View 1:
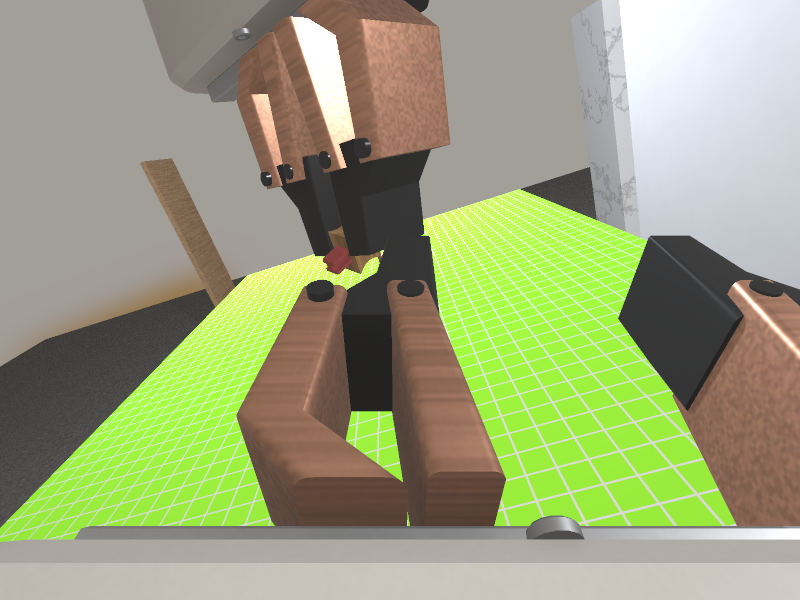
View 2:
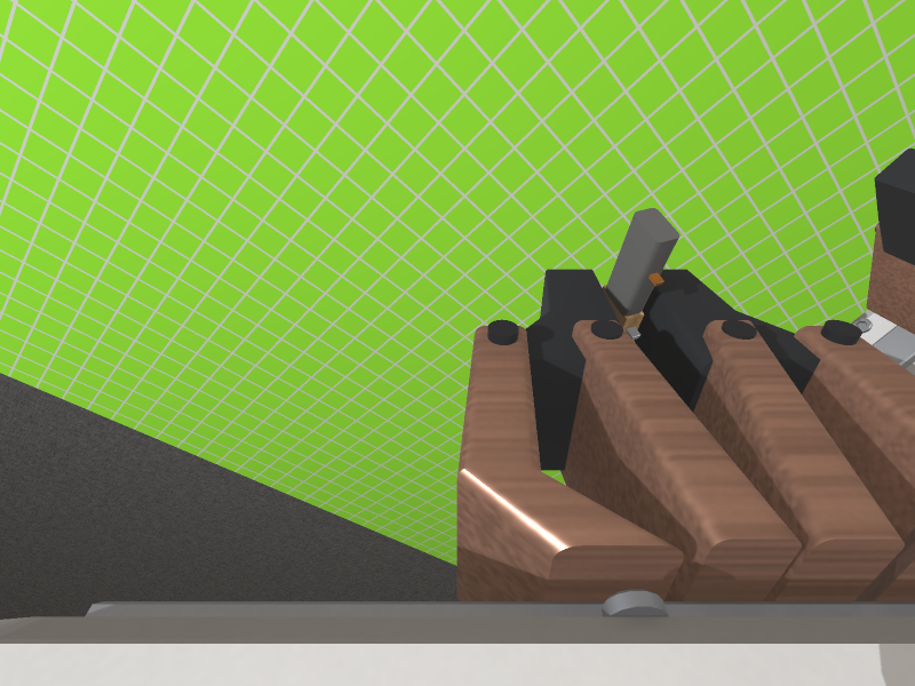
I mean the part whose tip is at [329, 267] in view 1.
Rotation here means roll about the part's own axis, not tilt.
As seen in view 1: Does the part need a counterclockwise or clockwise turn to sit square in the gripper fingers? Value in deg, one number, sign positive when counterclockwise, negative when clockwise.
19
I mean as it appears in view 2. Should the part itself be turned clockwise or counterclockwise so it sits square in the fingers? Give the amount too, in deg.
clockwise, 19°
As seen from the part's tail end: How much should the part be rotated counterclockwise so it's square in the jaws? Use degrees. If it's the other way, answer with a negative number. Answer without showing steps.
-19
